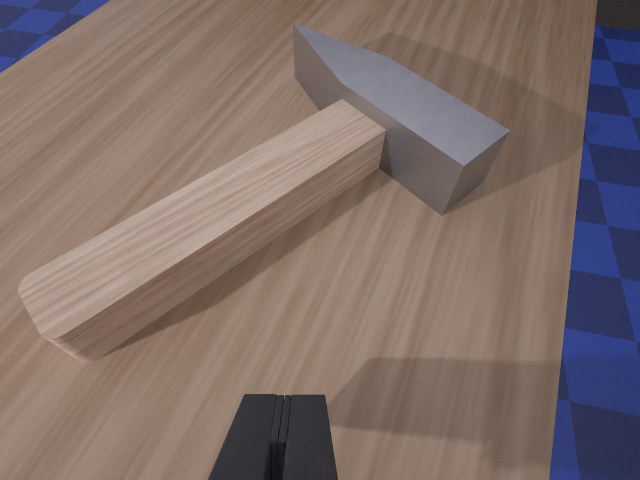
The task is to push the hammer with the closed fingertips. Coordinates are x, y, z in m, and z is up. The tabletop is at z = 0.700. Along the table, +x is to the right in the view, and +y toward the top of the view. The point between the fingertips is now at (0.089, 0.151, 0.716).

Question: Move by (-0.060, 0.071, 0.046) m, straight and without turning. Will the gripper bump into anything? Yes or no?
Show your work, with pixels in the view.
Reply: Path of the gripper's tip: (284, 420) to (83, 128)
Height above the table: 0.016 m to 0.063 m
Nothing is in the way.
Answer: No

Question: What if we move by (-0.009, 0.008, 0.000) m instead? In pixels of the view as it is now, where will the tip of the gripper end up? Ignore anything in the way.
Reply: (255, 392)

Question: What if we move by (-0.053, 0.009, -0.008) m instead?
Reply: (120, 395)
